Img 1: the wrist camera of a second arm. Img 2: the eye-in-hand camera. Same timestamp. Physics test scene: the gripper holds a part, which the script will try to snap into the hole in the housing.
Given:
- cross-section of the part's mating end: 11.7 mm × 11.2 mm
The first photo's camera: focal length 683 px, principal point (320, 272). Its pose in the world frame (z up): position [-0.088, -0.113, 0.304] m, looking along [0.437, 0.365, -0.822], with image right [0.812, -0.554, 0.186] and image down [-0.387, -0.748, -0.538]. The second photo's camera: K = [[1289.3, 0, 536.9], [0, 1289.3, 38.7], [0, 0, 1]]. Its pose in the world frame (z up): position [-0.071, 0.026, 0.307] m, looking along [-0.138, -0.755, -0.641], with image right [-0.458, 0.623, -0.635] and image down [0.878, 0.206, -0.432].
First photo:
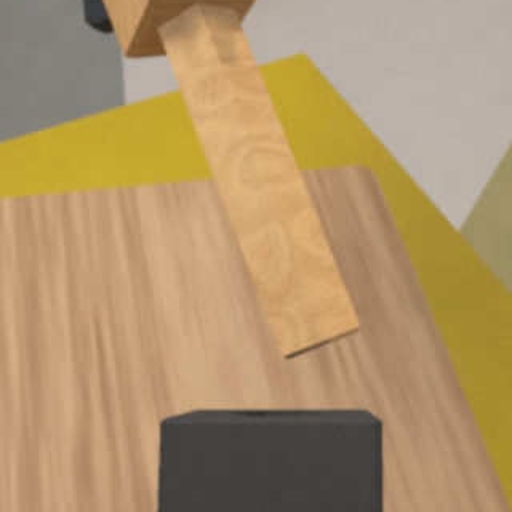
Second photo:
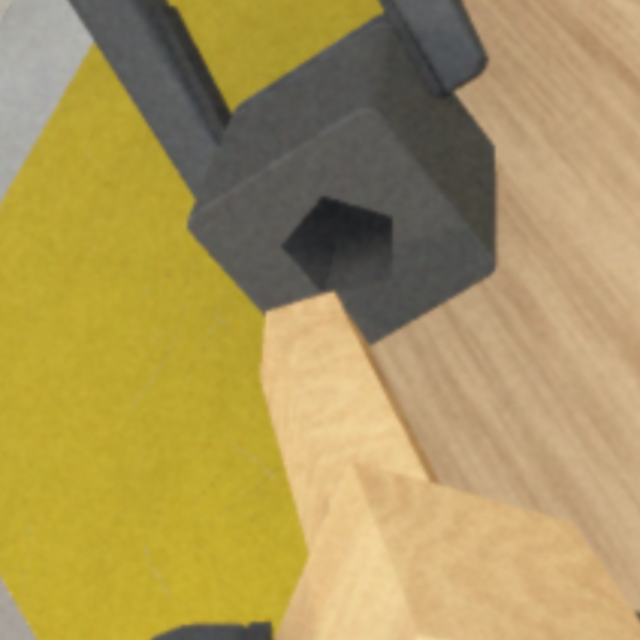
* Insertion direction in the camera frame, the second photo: [-0.03, -0.38, 0.92]
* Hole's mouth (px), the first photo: (277, 413)
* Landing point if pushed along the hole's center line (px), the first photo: (321, 412)
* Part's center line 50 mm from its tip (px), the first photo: (197, 27)
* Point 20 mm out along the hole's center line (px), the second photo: (320, 357)
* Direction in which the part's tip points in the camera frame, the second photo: [-0.31, -0.13, 0.94]
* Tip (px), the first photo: (320, 346)
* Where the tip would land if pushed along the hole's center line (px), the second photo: (320, 294)
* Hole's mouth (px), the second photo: (342, 247)
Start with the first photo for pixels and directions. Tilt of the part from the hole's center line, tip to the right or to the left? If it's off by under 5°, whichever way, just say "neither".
Right
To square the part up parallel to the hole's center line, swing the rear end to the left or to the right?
Right
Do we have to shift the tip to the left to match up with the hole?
Yes
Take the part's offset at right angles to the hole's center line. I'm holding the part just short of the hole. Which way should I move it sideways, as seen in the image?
Left.
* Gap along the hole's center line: 9.0 mm
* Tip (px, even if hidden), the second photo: (310, 342)
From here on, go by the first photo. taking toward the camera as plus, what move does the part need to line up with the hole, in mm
+3.4 mm
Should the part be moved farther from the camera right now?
No
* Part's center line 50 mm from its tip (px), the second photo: (412, 596)
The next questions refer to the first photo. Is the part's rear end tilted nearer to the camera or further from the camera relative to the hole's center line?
Nearer
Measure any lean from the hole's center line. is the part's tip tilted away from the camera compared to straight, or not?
yes
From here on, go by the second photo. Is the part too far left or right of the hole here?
left
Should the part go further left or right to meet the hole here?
right
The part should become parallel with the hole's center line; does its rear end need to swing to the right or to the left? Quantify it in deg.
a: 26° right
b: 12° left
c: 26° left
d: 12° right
b
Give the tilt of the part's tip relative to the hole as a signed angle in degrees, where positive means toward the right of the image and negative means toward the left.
-12°
